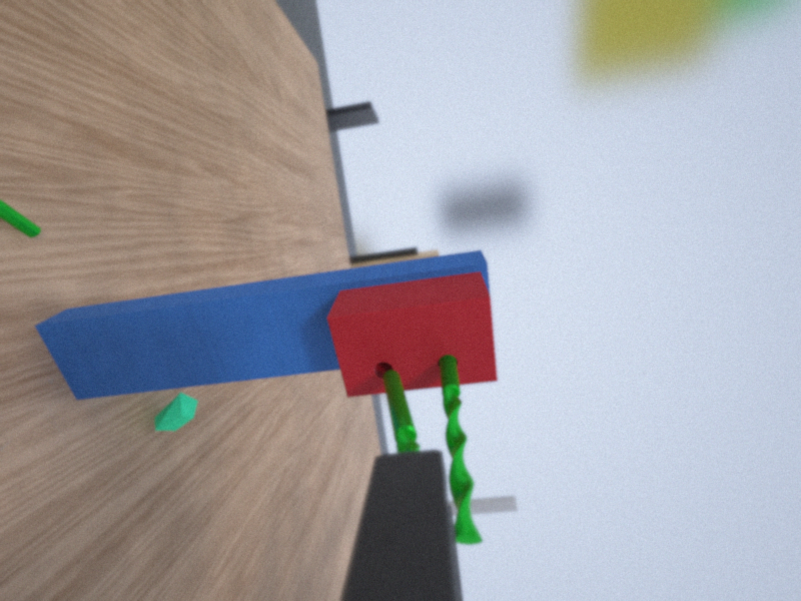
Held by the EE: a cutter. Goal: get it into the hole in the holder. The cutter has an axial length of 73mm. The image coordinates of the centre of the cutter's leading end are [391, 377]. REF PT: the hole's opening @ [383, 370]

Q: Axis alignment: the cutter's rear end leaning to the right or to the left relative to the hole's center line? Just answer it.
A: right

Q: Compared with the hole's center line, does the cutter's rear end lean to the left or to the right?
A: right

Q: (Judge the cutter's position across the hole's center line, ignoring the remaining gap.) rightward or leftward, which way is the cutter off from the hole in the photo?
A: rightward

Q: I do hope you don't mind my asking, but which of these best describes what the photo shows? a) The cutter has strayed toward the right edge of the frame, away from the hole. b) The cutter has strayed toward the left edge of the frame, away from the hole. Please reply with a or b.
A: a

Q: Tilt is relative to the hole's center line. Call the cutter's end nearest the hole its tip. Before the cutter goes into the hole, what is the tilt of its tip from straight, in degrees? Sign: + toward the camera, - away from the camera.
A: -13.0°
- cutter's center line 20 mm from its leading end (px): [399, 409]
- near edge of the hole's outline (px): [384, 362]
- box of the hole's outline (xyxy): [374, 362, 393, 378]
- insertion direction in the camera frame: [0.04, -0.39, 0.92]
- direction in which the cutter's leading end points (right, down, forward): [-0.11, -0.19, 0.97]
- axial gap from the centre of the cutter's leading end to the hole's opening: 3.5 mm
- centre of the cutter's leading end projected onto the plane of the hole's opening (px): [392, 370]
